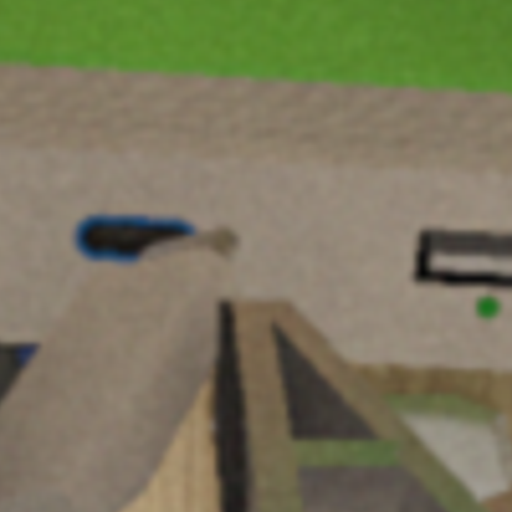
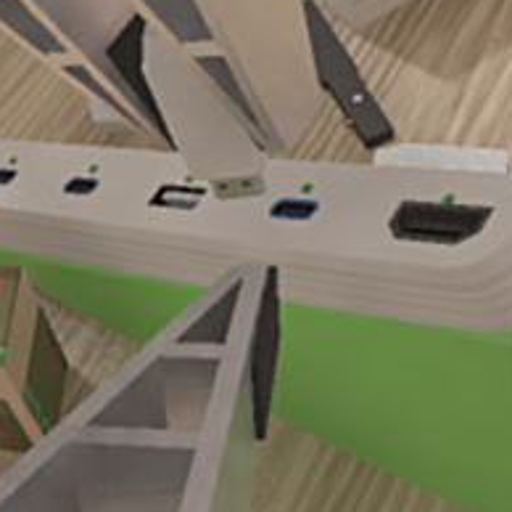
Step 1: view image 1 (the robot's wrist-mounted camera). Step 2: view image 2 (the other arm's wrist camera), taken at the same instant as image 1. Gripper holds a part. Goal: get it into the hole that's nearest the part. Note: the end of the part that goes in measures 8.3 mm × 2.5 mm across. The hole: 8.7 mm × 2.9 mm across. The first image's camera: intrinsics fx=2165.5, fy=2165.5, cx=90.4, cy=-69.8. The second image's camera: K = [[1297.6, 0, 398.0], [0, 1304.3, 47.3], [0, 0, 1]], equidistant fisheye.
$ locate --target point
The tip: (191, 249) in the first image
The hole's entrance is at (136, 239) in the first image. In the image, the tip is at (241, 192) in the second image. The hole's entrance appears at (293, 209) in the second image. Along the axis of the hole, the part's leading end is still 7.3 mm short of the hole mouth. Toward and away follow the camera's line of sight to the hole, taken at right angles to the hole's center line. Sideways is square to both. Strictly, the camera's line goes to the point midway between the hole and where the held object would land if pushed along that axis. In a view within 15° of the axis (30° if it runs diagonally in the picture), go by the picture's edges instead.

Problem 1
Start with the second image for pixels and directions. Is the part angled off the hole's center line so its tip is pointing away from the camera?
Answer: yes
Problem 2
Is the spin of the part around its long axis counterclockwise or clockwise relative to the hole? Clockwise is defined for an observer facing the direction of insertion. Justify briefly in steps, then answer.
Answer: Across its tip, its midline runs from (215, 195) to (266, 189)
Matched to the hole, that would run from (220, 185) to (262, 200)
So it's rolled about 29° counterclockwise
Answer: counterclockwise
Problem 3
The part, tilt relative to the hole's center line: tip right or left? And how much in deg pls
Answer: left, 10 deg
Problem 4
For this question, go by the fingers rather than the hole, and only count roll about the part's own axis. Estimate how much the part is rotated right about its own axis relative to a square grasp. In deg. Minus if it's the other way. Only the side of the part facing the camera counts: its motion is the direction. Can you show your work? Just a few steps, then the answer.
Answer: Across its tip, its midline runs from (215, 195) to (266, 189)
Square in the fingers, that would run from (219, 186) to (263, 199)
So it's rolled about 26° right
Answer: 26
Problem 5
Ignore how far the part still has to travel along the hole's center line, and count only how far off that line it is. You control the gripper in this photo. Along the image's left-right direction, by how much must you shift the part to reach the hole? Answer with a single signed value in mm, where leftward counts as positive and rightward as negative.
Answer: -5.1 mm
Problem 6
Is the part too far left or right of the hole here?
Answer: left
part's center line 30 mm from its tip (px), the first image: (55, 472)
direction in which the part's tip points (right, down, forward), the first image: [0.33, -0.34, 0.88]
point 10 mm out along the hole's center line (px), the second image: (261, 164)
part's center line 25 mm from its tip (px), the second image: (195, 80)
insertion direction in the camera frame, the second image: [0.44, 0.74, 0.50]
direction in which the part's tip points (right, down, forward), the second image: [0.18, 0.71, 0.69]
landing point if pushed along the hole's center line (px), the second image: (264, 224)
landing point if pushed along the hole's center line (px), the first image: (188, 202)
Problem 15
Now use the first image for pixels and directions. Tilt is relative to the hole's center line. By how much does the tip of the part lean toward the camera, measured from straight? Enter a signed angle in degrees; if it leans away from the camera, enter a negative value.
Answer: -2°
